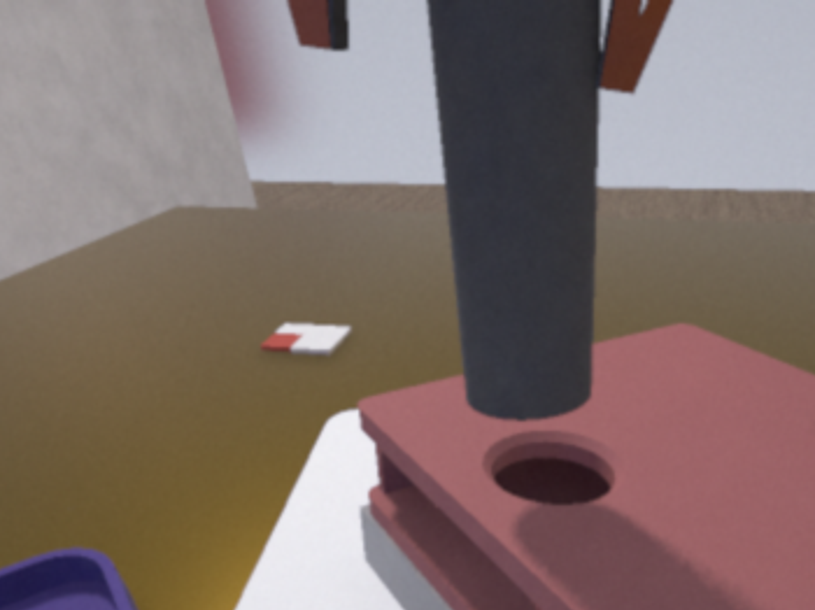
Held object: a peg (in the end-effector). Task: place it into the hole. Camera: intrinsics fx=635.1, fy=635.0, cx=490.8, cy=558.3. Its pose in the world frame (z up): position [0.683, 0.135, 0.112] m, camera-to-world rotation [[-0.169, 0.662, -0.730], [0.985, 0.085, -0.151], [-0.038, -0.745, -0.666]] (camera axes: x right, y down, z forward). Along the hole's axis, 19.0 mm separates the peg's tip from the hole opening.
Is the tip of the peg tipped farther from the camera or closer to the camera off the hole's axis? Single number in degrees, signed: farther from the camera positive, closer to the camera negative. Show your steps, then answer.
If it were straight, the peg would be seen about 65° from end-on
It's seen about 67° from end-on
Its tail end leans 67 - 65 = 2° farther from the camera, so its tip points closer to the camera
=> -2

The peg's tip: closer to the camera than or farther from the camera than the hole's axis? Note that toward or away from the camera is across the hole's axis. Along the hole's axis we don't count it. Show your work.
Tip at (528, 393), hole at (553, 464)
Gap along the axis ≈ 19.0 mm
Pushed straight in, it lands at (521, 492)
Its miss has a component of 30.7 px closer to the camera
Scale that way ≈ 2.87 px/mm
Offset = 30.7 / 2.87 = 10.7 mm
=> Closer

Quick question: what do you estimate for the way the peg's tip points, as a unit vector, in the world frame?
[0.07, 0.05, -1.00]

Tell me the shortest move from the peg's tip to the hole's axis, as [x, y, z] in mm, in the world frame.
[-11.0, 4.7, -0.9]
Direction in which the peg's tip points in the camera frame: [0.07, 0.79, 0.60]
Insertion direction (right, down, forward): [-0.03, 0.77, 0.63]
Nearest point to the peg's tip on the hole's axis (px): (563, 369)
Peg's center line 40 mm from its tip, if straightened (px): (549, 81)
